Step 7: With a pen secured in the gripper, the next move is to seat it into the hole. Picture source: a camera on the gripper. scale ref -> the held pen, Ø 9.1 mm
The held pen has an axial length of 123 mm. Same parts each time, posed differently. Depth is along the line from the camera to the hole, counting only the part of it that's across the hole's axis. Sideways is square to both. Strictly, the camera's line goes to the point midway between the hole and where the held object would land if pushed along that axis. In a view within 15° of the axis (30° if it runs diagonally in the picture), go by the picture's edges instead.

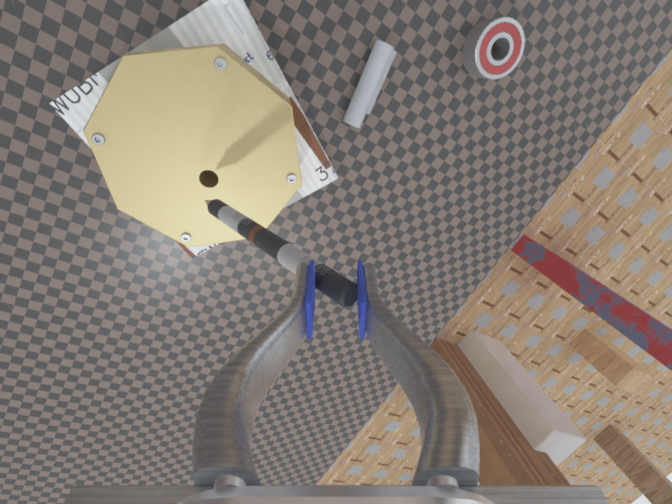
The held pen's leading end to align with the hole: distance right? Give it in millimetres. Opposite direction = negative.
-2.6
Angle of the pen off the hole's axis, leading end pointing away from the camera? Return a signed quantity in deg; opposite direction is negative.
18
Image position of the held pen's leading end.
(205, 200)

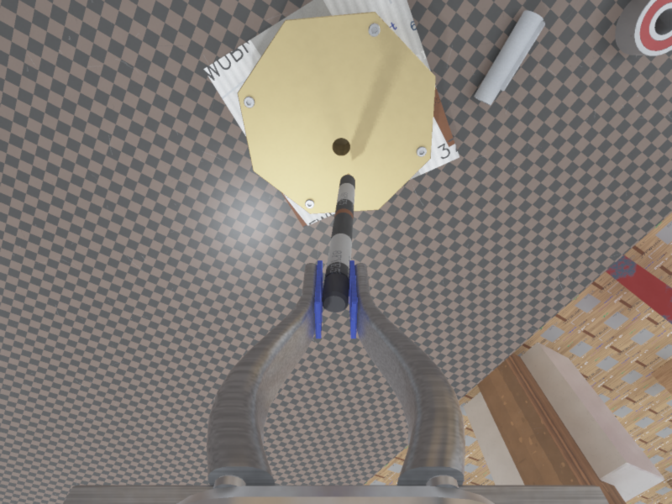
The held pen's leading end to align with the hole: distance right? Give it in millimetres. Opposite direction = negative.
-4.5
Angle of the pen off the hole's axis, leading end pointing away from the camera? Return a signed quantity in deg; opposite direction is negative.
0
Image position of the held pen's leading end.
(348, 173)
